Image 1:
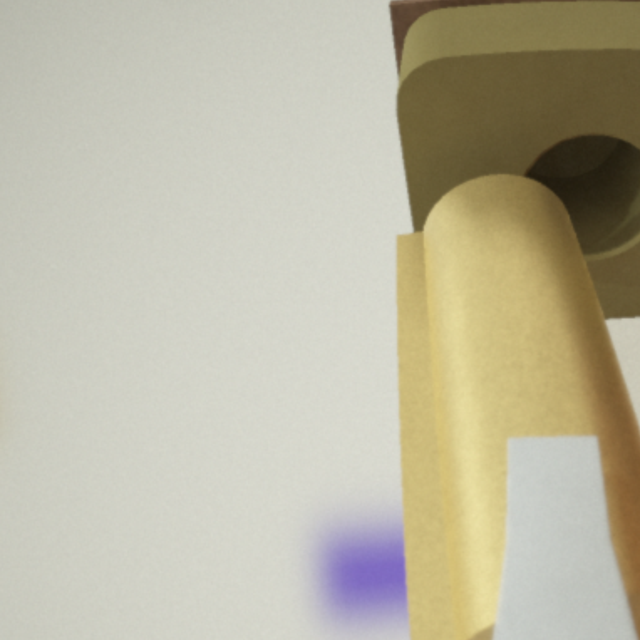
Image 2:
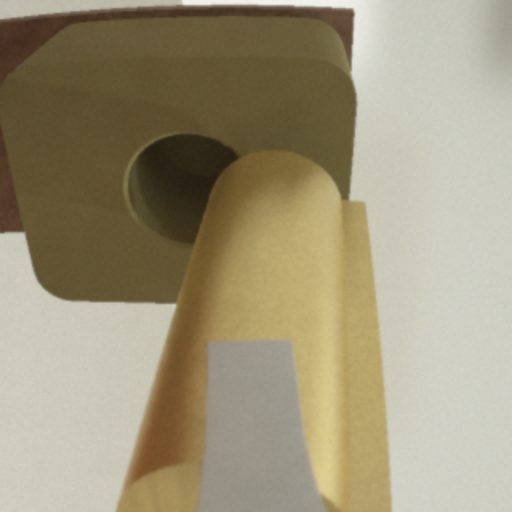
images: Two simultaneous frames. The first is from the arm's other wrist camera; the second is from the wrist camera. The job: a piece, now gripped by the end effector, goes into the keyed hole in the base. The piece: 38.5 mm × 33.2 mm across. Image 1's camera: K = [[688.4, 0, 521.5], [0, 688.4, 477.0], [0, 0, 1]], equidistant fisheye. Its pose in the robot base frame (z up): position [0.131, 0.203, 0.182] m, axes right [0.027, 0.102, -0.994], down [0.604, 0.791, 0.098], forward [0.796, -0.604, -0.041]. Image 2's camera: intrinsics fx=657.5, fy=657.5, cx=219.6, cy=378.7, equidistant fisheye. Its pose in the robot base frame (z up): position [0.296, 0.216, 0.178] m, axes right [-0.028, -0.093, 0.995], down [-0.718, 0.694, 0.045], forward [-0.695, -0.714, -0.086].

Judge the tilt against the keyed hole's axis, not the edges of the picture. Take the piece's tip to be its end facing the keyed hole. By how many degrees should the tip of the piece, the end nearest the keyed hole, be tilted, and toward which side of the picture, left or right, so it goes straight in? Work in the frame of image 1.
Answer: 1.6° to the right
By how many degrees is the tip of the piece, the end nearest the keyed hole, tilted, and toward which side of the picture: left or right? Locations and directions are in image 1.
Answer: 1.6° to the left
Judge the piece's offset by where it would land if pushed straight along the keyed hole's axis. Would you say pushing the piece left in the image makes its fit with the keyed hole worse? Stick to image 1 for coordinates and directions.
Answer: Yes
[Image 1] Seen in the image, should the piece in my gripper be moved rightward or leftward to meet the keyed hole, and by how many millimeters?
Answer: Rightward, 23.1 mm
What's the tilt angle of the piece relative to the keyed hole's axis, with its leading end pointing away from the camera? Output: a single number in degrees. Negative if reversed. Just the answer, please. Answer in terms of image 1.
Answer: -1.9
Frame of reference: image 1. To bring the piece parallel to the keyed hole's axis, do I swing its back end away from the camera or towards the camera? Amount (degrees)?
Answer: Towards, 1.9°
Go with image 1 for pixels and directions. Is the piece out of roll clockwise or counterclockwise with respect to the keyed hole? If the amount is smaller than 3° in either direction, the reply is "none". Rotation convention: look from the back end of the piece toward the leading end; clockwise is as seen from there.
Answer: none
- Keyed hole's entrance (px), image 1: (591, 200)
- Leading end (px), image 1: (497, 239)
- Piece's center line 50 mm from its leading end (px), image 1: (530, 403)
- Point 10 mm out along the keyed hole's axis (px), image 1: (599, 221)
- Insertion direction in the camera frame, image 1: [-0.10, -0.79, 0.60]
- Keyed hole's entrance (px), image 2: (188, 192)
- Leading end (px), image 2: (275, 211)
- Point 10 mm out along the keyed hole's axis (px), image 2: (183, 211)
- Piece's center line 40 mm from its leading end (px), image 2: (263, 305)
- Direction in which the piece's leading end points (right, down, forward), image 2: [0.13, -0.67, 0.73]
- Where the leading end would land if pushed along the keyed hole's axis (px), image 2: (276, 189)
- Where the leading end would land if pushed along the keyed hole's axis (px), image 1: (493, 212)
